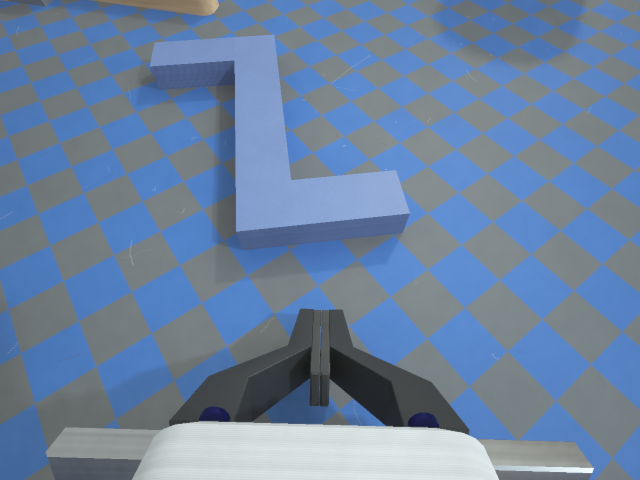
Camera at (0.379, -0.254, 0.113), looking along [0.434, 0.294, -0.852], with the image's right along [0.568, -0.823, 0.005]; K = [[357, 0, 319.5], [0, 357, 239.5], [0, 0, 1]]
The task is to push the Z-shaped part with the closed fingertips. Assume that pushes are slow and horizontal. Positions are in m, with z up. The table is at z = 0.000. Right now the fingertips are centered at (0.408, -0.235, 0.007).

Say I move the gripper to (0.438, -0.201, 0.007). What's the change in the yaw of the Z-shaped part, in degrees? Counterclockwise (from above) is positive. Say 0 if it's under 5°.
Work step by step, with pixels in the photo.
The push goes from (321, 323) to (289, 209).
In the photo, it goes mostly up.
The center of mass is at (261, 124).
The push's line passes through the center of mass.
Pushing up, through the center of mass, slides it with almost no turn.
Answer: 0
